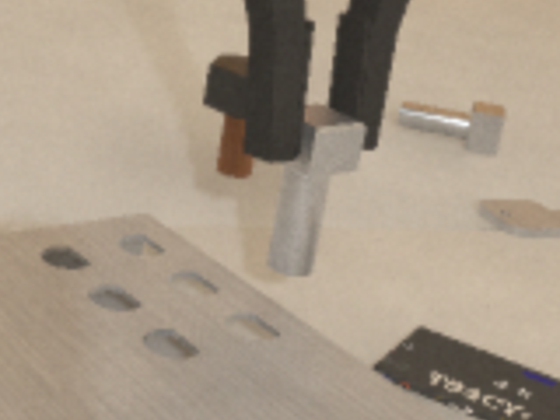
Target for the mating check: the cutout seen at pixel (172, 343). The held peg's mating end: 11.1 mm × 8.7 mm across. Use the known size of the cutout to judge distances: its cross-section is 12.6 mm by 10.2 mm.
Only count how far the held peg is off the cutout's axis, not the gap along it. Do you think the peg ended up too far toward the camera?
No
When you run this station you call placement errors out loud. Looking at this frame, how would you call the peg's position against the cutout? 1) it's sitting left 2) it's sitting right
2
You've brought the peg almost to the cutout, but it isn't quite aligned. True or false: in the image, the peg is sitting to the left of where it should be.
False
